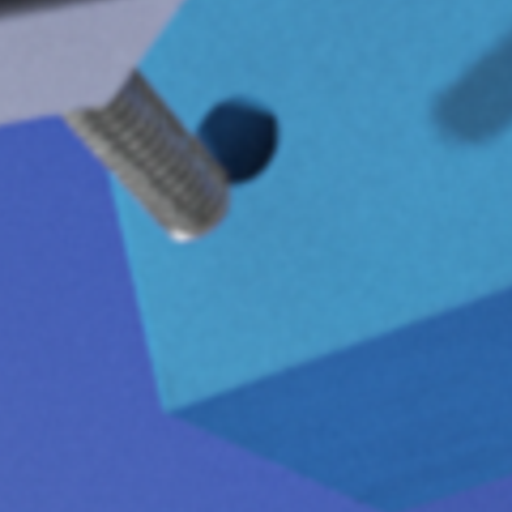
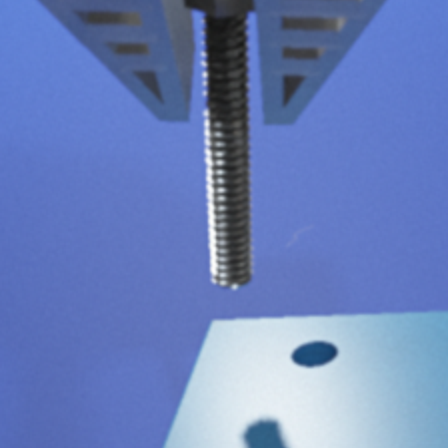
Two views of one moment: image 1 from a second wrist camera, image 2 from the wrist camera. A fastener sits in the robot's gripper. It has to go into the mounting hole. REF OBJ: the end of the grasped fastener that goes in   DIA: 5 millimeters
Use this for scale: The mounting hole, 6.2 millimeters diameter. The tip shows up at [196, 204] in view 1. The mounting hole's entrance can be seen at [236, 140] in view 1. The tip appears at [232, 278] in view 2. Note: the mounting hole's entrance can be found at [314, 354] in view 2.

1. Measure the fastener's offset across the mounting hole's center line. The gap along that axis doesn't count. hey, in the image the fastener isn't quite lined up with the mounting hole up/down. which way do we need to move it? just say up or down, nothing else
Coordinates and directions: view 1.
up
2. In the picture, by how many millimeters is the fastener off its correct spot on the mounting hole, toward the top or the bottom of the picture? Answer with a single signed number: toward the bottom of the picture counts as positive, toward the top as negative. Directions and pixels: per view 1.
+8.1 mm
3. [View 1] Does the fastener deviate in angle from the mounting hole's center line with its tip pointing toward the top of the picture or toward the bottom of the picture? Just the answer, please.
down
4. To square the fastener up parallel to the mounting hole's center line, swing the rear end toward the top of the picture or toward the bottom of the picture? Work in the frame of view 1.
down
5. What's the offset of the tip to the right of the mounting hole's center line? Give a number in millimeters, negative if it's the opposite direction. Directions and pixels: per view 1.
2.5
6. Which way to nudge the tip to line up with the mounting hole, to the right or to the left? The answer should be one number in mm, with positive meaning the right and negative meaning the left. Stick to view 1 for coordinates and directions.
-2.5
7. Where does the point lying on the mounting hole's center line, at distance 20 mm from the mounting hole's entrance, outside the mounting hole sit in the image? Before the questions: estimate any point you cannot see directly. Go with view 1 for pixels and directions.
[98, 34]
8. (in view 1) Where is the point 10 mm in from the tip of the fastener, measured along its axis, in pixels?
[127, 125]
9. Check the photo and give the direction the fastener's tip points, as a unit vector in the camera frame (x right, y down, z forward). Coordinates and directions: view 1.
[0.40, 0.27, 0.87]
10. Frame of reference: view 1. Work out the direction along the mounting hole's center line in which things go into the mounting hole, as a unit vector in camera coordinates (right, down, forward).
[0.43, 0.10, 0.90]
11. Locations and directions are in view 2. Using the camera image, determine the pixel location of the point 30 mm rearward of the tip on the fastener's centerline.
[225, 40]
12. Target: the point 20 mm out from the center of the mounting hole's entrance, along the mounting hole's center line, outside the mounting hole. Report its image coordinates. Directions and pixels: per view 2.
[292, 213]
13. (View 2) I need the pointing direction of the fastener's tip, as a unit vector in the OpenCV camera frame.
[-0.03, 0.76, 0.65]
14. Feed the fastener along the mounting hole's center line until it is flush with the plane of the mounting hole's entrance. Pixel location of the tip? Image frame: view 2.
[249, 358]
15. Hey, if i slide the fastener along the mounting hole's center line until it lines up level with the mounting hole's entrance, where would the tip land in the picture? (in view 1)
[272, 256]
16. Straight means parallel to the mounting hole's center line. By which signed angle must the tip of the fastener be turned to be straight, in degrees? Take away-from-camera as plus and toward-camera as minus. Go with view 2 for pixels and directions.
-6°
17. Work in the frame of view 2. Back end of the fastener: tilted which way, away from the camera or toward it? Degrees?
Toward the camera, 6°
